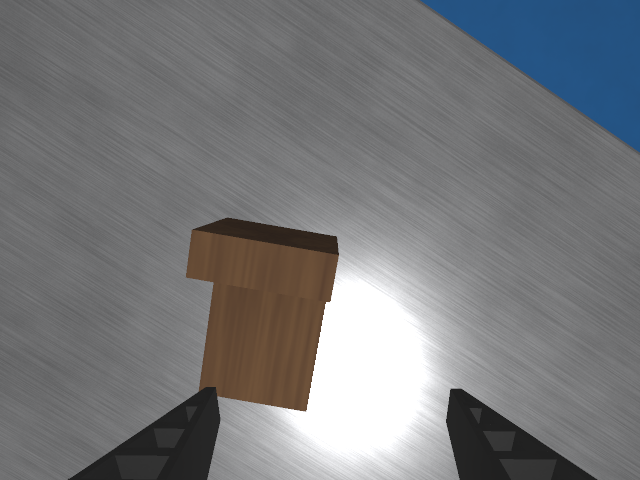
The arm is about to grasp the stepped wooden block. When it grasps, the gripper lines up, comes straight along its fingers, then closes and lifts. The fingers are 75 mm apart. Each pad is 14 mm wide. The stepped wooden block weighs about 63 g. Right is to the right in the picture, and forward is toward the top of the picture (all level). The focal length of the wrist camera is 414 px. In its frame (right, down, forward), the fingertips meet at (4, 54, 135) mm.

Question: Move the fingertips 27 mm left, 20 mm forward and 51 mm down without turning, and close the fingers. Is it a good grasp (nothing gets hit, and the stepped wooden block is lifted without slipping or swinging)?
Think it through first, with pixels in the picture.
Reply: Open fingertips: (187, 299) and (355, 299)
Their height above the table: 36 mm
Way in: clear.
The fingers overlap it by 9 mm from their tips.
They only catch its edge, so the first finger pushes it aside.
Answer: No
